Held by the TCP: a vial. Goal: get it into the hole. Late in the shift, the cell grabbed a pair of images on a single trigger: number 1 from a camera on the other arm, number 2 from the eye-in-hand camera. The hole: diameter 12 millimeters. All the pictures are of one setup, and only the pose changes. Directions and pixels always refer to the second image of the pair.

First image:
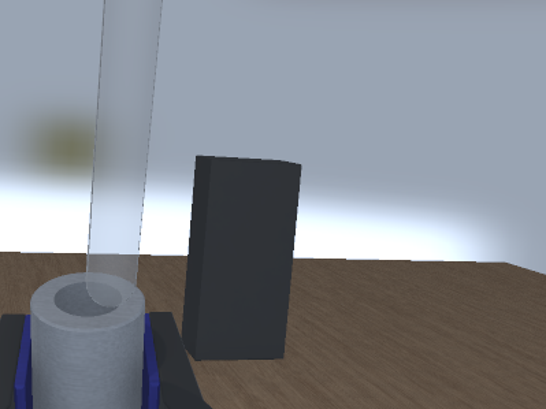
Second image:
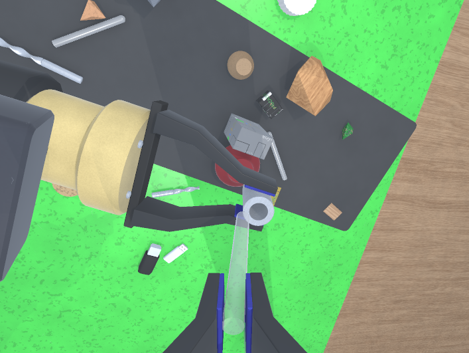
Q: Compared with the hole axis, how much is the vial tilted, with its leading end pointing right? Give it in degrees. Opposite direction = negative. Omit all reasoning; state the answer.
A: 3

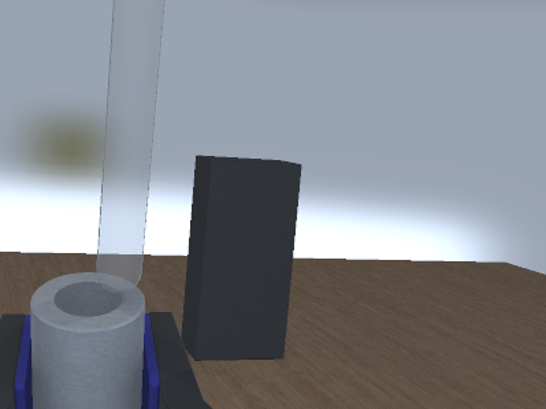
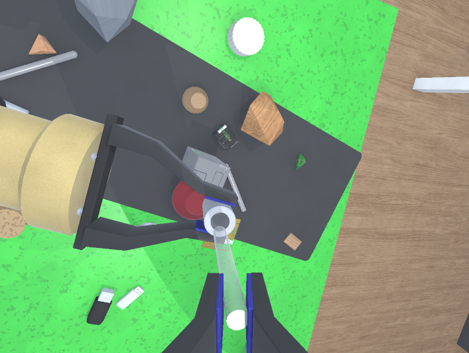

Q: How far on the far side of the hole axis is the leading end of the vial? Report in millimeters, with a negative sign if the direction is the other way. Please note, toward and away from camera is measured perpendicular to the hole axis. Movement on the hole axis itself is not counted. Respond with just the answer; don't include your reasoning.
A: 5.0
